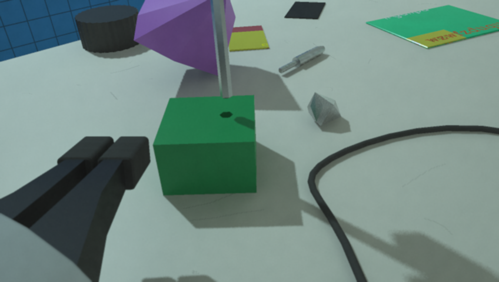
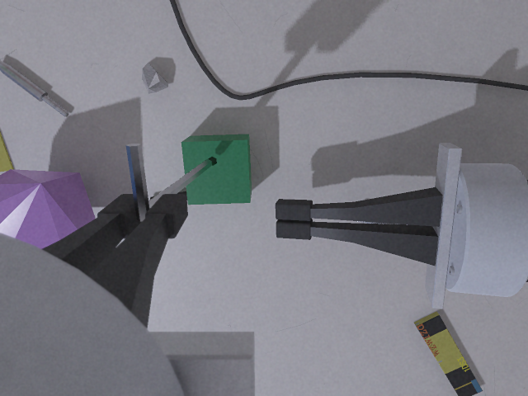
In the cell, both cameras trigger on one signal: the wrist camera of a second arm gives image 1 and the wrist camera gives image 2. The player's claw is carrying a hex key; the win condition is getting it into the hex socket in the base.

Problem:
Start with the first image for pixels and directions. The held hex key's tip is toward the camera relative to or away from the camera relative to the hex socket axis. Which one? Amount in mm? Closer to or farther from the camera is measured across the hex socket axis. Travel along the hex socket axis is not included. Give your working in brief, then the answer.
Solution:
The first image: tip at (226, 97), hex socket at (226, 114)
The second image: tip at (208, 163), hex socket at (212, 161)
Let g be the gap along the axis, d the offset away from the first image's camera, and s the offset to the right in the first image
s ≈ 0.8 mm
In the first image it looks 7.8 mm out along the axis: 0.87 g + 0.49 d = 7.8
In the second image it looks -1.5 mm across the axis (right is positive): -0.74 d - 0.67 s = -1.5
Solving: g = 8.2 mm, d = 1.3 mm
=> 1.3 mm away

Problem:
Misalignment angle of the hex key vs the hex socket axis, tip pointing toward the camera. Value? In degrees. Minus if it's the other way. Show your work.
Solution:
Tip at (226, 97)
30 mm back along its center line: (219, 27)
If it were straight, that would be at (221, 30)
The difference has a component of 4.4 px away from the camera
At about 0.78 px/mm, that's 4.4 / 0.78 = 5.6 mm
Its tail end leans asin(5.6 / 30) = 11° that way, so its tip points toward the camera
=> 11

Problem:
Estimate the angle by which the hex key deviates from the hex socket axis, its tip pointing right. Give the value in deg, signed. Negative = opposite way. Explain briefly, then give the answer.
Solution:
Tip at (226, 97)
30 mm back along its center line: (219, 27)
If it were straight, that would be at (221, 30)
The difference has a component of 1.2 px left
At about 2.46 px/mm, that's 1.2 / 2.46 = 0.5 mm
Its tail end leans asin(0.5 / 30) = 1° that way, so its tip points right
=> 1

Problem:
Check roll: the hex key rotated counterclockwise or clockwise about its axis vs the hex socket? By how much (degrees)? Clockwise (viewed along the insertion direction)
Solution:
Hard to tell from this view: probably between 20 degrees clockwise and 8 degrees counterclockwise. A closer look or another angle would help.
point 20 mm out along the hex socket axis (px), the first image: (222, 73)
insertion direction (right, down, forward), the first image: [0.04, 0.83, 0.55]
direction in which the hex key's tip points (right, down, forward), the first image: [0.07, 0.92, 0.38]
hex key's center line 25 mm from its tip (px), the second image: (192, 174)
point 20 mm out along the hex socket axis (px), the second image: (207, 168)
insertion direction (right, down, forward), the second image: [0.00, -0.32, 0.95]
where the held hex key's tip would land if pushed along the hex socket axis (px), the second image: (210, 160)
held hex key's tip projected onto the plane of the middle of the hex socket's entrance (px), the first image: (227, 113)

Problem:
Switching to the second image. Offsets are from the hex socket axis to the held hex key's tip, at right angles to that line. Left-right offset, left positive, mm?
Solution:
1.3 mm
